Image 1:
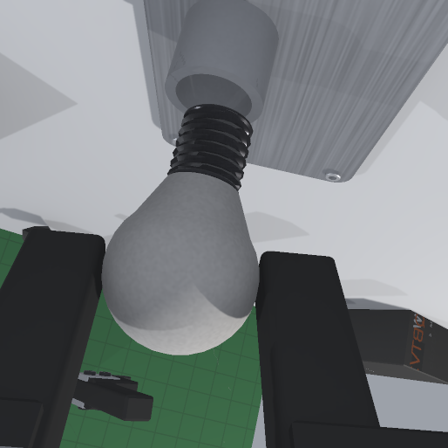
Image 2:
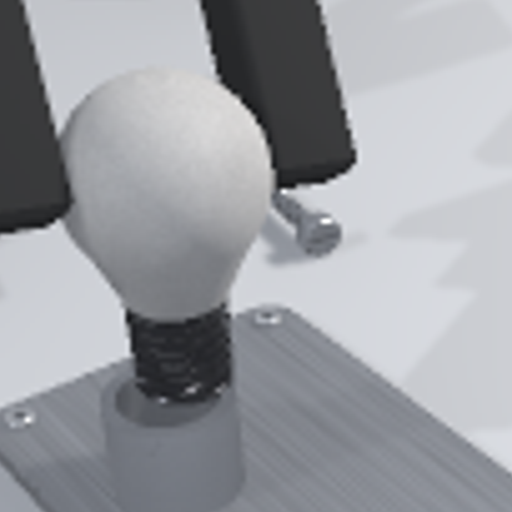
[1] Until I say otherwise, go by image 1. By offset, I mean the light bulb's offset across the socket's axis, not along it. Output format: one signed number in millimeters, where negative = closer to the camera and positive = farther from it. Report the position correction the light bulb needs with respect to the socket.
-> -2.1
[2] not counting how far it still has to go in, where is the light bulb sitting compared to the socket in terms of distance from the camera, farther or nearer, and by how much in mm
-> farther, 2.1 mm
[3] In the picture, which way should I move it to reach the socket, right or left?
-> left
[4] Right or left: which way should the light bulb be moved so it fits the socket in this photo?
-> left
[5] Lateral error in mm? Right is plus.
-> 2.1 mm
